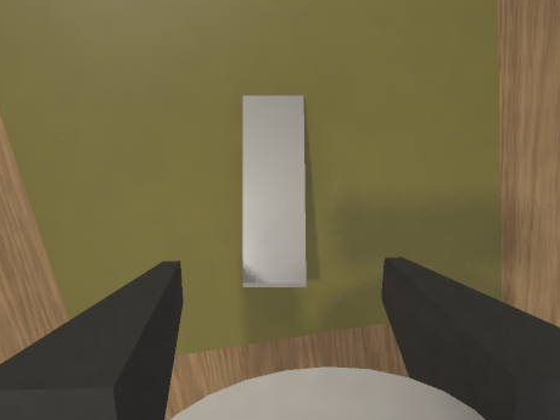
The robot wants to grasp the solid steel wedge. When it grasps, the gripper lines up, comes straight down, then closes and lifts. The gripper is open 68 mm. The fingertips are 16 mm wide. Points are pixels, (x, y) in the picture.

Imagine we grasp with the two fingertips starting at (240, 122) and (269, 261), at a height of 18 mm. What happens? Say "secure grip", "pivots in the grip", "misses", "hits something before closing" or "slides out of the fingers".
hits something before closing
